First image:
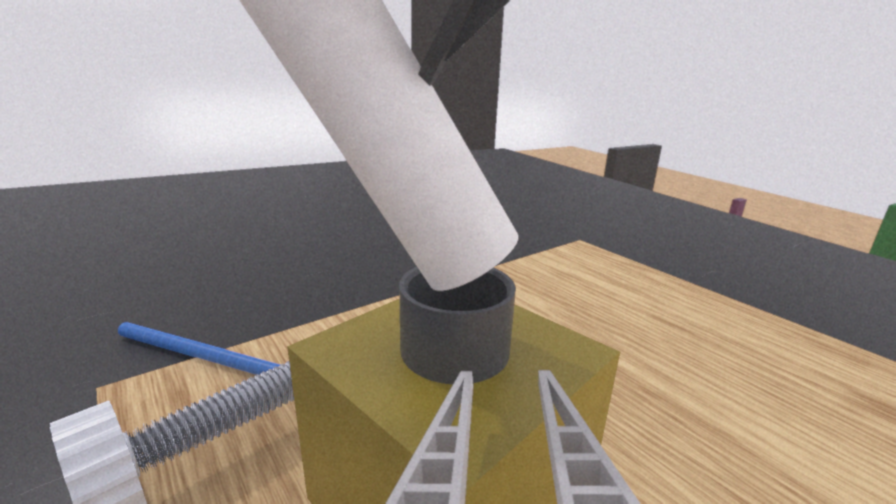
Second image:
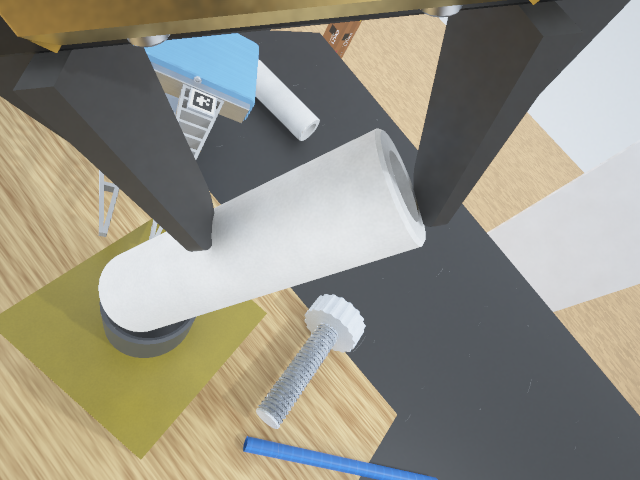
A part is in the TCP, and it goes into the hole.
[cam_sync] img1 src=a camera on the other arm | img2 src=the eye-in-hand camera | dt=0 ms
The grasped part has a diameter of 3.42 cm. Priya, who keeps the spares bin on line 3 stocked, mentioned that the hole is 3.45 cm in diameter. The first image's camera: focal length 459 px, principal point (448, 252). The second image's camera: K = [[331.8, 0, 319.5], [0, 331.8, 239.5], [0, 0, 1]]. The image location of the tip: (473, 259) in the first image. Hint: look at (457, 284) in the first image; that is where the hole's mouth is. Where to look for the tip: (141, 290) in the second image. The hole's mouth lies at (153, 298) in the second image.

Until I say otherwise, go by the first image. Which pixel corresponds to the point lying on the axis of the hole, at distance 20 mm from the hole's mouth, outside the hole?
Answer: (459, 229)
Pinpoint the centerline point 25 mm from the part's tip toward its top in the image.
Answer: (434, 196)
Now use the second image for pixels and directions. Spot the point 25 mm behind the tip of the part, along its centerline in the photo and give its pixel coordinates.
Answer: (182, 274)
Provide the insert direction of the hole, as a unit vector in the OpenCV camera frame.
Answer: [-0.44, 0.48, 0.76]
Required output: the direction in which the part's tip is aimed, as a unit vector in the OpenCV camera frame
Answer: [-0.85, 0.31, 0.42]
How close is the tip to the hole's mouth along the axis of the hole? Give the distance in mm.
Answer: 9.6 mm
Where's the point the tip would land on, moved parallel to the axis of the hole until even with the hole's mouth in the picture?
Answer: (141, 298)
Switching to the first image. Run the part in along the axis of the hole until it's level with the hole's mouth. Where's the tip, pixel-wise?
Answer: (471, 284)
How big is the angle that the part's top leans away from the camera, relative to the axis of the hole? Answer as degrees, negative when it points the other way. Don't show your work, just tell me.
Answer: 2
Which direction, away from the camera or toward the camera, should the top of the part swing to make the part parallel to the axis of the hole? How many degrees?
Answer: 2 degrees toward
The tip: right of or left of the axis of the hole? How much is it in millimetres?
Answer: 4.9 mm right
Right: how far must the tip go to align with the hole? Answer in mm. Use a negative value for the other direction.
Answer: -4.9
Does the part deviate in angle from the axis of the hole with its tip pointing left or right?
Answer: right
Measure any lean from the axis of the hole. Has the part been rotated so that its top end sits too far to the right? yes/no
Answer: no
